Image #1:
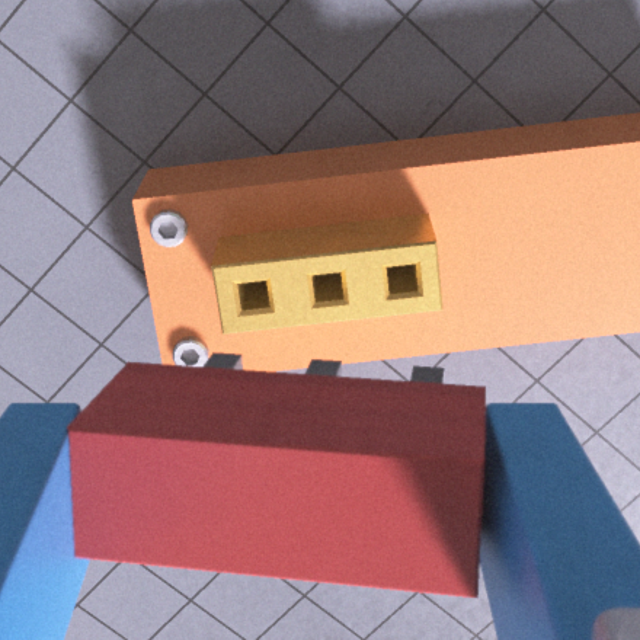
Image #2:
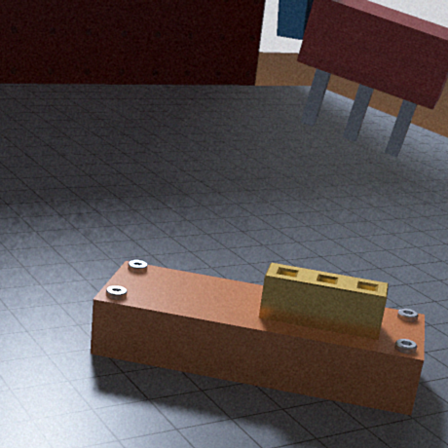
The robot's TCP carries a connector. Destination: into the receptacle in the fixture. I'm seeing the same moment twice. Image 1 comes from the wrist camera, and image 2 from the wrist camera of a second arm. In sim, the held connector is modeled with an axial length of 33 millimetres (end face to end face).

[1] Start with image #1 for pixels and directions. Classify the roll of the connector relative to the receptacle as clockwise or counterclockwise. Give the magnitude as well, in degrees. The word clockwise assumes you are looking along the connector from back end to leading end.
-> 7° clockwise
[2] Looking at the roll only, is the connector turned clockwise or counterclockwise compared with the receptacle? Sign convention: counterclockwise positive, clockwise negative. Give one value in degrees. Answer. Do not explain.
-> -7
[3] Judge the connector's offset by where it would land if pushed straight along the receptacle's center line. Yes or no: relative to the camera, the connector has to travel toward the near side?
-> No
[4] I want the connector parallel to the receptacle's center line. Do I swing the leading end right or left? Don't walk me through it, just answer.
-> left
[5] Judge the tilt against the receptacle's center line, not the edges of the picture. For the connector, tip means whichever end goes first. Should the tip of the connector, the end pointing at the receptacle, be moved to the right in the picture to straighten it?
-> No
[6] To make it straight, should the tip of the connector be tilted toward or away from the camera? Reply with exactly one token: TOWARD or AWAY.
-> TOWARD
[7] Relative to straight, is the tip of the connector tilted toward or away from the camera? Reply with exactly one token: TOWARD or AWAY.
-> AWAY
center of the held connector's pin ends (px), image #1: (326, 374)
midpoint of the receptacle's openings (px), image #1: (327, 289)
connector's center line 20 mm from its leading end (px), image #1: (295, 447)
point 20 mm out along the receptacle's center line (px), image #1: (329, 344)
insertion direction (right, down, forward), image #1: [0.00, -0.31, 0.95]
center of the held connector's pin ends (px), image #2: (349, 137)
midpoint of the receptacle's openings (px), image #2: (327, 279)
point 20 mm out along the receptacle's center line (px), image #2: (338, 214)
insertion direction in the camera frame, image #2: [-0.12, 0.88, 0.46]
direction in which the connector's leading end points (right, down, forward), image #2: [-0.24, 0.79, 0.57]
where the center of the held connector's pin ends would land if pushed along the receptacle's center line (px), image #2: (323, 287)
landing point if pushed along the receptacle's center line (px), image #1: (324, 245)
